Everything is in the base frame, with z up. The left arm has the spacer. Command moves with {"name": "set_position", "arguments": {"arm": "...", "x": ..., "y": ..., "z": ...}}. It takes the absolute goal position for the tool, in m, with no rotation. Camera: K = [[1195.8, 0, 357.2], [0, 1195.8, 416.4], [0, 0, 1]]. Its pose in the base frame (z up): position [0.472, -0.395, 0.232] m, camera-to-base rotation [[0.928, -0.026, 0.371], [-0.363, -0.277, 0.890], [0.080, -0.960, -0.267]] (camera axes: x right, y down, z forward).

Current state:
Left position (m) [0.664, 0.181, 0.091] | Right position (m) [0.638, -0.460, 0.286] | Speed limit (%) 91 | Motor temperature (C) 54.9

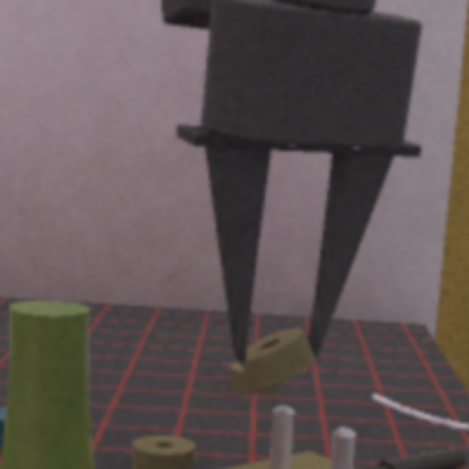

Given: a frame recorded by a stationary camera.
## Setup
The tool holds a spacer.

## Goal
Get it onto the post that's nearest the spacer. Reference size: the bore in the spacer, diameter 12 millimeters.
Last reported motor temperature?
54.9 C
